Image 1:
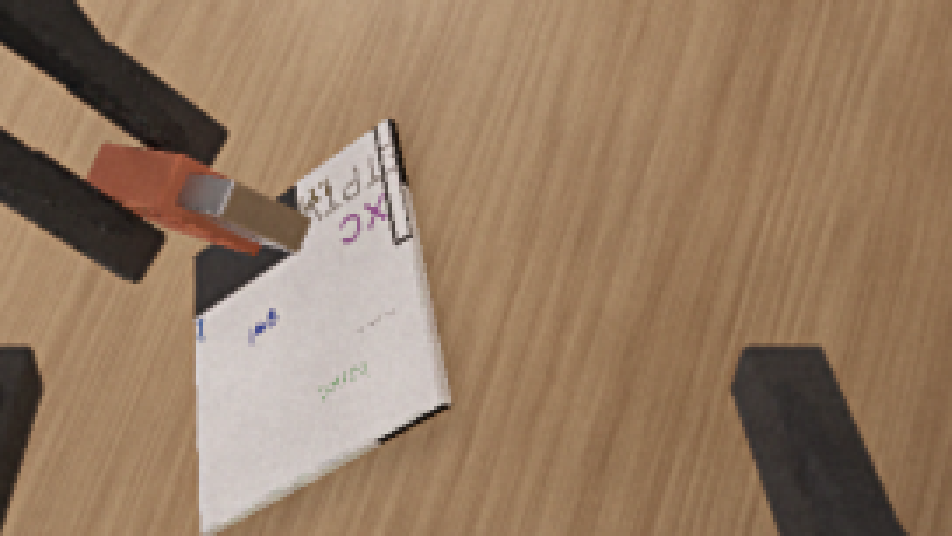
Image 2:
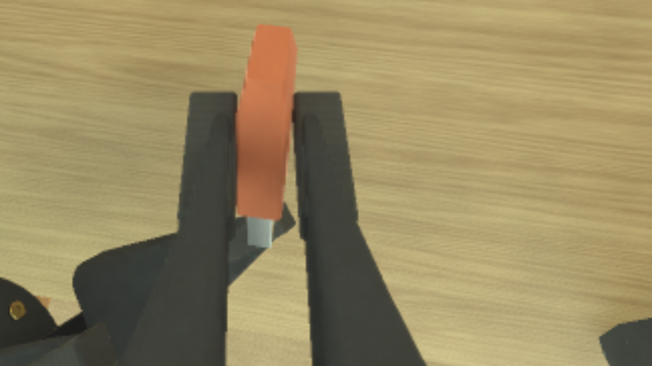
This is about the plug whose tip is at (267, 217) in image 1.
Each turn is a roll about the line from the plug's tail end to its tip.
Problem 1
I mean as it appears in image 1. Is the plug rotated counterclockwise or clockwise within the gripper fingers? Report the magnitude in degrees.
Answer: Counterclockwise, 9°

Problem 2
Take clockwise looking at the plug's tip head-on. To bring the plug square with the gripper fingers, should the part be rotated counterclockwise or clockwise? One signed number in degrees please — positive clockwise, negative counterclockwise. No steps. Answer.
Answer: +9
